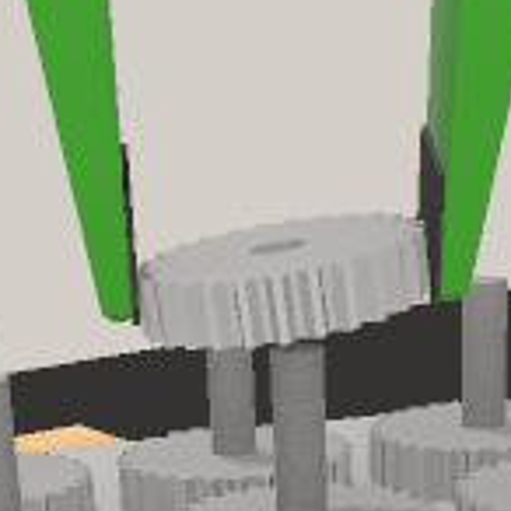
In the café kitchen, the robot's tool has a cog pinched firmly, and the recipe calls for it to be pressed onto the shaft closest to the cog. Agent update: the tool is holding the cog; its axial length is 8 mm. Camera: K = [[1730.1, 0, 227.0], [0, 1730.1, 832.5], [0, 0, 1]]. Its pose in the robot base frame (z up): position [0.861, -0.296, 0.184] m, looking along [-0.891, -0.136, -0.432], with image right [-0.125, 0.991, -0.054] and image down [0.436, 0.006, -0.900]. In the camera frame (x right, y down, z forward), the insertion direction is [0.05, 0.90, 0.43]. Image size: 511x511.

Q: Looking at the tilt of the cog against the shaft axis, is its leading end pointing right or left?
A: right
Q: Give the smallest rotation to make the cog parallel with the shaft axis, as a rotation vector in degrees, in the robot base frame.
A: [-6, -4, 0]
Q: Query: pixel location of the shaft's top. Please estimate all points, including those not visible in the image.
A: [296, 347]
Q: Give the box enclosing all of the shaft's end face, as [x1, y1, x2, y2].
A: [270, 342, 322, 352]
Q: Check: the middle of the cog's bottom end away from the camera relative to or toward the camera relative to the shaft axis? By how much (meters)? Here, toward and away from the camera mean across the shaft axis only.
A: Unclear from this view: probably between 0.006 m toward and 0.005 m away. I'd look again from closer, or from another side.
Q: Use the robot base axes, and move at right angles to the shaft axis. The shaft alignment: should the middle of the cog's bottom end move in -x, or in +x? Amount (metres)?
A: Hard to tell from this view: somewhere between 0.009 m -x and 0.002 m +x. I'd look again from closer, or from another side.
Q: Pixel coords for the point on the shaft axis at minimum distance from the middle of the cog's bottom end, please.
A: [294, 304]
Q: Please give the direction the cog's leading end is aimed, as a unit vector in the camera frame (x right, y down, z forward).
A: [0.16, 0.86, 0.48]
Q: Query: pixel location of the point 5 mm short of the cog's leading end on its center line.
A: [280, 270]
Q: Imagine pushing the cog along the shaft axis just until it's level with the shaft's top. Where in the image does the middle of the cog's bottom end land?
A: [287, 353]
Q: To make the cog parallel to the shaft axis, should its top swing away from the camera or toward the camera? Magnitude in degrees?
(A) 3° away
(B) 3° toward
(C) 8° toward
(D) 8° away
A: A
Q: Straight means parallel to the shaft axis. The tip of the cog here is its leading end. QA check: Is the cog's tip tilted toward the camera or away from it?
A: The tip is tilted 3° away from the camera.
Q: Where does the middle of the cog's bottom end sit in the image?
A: [286, 309]
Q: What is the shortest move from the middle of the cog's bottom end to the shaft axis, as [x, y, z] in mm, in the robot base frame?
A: [-4.0, 0.8, 0.0]
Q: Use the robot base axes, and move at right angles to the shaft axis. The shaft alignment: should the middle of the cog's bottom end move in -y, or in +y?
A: +y
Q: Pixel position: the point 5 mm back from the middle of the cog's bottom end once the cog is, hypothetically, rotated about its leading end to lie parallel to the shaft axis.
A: [284, 269]
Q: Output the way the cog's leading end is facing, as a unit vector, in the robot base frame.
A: [-0.07, 0.10, -0.99]
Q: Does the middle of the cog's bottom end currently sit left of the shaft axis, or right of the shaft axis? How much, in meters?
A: 0.001 m left
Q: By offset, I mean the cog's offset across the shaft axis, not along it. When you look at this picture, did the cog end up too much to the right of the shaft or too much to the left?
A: left
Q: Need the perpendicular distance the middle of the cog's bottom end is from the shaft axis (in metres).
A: 0.004
